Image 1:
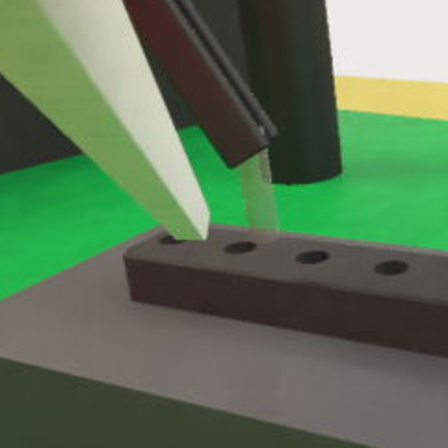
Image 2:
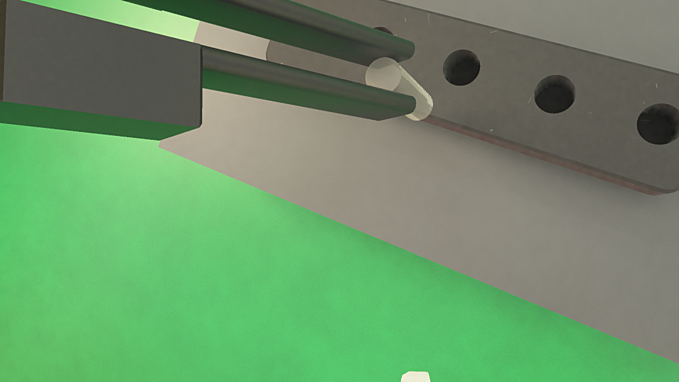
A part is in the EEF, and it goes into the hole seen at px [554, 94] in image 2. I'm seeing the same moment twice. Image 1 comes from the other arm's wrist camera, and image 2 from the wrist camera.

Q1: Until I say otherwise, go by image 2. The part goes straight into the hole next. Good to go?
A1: Not yet. Tilt the part's rear end 2.8 degrees right, pivoting on its leading end. Shift the part 38 mm right and 3 mm up in the image. Then slide it straight in.
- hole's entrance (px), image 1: (391, 267)
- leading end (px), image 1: (265, 239)
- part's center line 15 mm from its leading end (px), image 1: (257, 193)
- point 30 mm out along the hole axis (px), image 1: (385, 176)
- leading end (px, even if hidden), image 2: (418, 106)
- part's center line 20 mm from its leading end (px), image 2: (399, 90)
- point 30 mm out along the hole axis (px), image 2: (558, 68)
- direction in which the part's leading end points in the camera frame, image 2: [0.39, 0.07, 0.92]
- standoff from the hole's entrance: 12 mm
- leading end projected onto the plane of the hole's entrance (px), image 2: (426, 113)
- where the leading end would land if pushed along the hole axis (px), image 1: (269, 274)
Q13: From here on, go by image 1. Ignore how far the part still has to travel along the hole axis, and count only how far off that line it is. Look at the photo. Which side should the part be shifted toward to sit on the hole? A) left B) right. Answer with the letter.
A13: B
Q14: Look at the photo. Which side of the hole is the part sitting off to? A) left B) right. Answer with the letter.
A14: A
